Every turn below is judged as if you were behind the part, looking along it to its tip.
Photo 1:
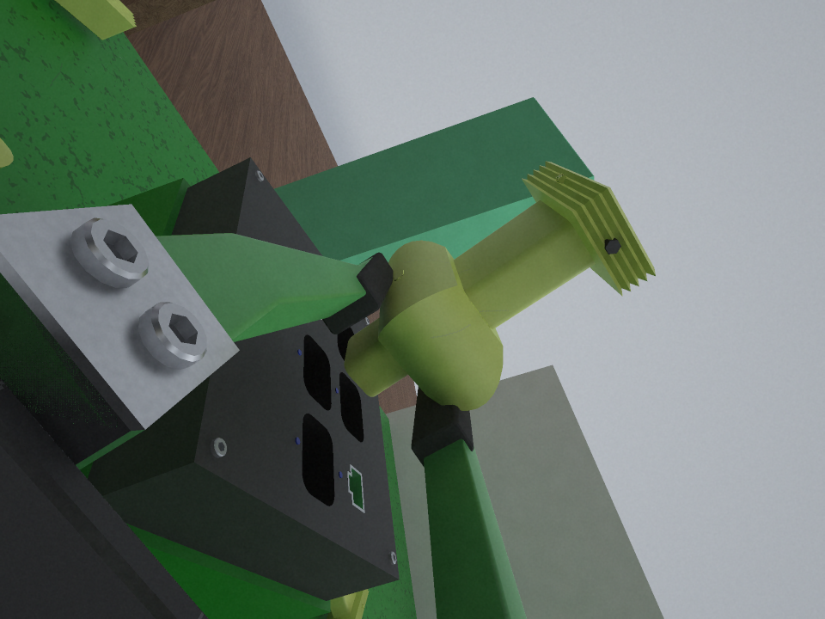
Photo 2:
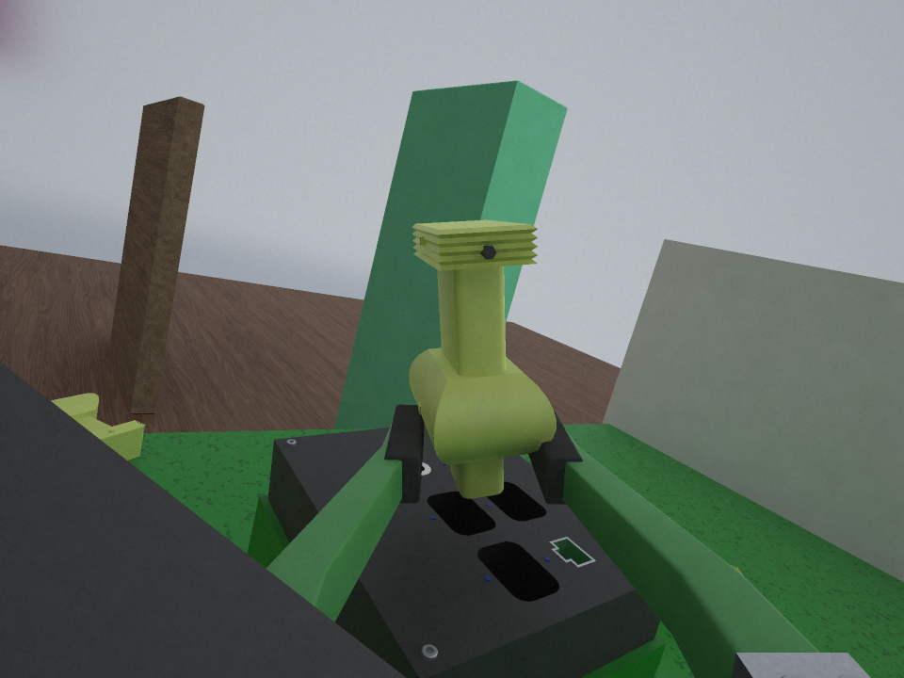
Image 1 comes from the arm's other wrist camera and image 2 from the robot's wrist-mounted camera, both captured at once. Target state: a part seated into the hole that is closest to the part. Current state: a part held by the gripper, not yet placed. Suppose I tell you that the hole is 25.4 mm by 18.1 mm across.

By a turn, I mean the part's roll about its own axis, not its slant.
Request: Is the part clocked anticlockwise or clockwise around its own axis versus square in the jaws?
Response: Anticlockwise
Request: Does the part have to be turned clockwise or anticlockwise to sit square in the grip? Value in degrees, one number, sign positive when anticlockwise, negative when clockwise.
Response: -10
